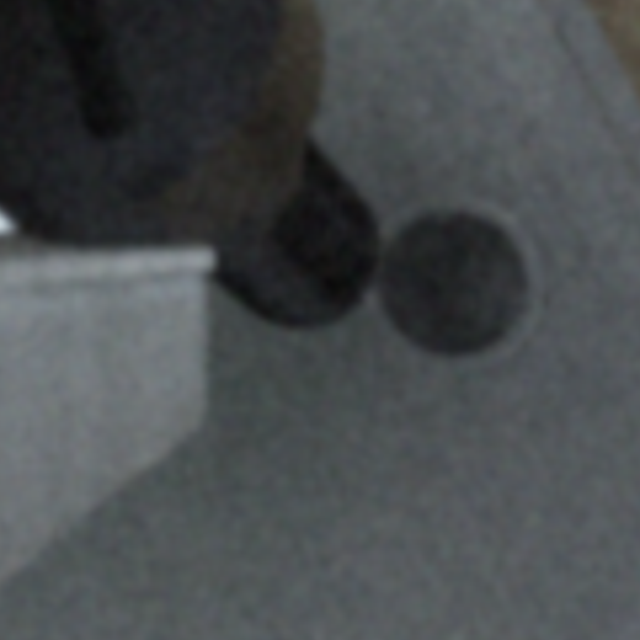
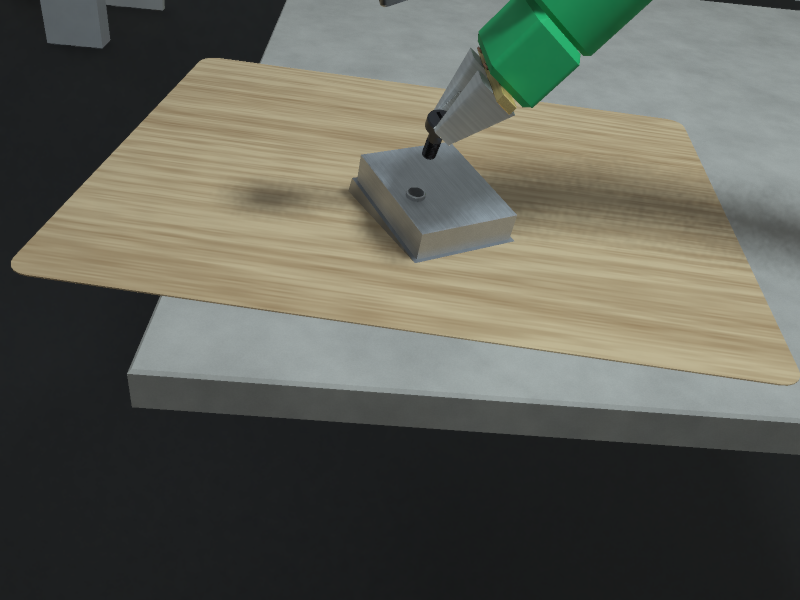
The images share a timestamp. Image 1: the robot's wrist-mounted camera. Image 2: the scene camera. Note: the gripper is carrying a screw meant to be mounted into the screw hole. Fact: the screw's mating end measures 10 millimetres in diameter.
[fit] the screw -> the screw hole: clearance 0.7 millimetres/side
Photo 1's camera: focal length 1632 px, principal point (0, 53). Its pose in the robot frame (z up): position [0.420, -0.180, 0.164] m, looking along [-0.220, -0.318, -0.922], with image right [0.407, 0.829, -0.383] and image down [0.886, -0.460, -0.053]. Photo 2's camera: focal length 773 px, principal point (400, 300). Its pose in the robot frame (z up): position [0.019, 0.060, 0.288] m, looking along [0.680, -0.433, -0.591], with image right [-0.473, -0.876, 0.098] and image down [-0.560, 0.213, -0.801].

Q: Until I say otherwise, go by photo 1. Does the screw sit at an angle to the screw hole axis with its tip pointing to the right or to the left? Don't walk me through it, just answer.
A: Right
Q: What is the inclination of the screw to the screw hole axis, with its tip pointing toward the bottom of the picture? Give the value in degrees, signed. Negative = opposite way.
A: 16
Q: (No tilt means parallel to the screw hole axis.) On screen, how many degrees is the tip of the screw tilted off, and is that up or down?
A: 16°, down
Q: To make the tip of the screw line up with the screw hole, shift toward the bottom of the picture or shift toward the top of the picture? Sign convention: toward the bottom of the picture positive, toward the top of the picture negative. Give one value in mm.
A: 0.2
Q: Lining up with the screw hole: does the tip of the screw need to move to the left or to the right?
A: Right
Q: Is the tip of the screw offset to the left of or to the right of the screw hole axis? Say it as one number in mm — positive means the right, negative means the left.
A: -3.0
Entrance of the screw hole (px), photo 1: (451, 282)
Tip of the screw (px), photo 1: (306, 256)
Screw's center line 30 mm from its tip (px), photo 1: (110, 51)
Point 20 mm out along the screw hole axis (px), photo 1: (395, 268)
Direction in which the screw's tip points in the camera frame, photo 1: [0.46, 0.42, 0.78]
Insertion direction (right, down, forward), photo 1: [0.43, 0.17, 0.88]
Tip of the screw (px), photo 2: (428, 154)
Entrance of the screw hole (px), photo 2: (416, 192)
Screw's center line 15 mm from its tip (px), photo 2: (434, 139)
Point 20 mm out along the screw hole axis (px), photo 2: (421, 168)
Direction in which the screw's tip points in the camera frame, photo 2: [-0.22, 0.50, 0.84]
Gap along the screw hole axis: 31.4 mm
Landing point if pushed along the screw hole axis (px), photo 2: (420, 192)
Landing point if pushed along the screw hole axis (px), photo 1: (413, 281)
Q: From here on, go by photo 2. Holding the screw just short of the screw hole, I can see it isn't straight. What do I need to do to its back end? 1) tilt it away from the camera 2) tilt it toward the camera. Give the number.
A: 1
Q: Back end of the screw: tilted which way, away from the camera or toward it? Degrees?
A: Toward the camera, 15°
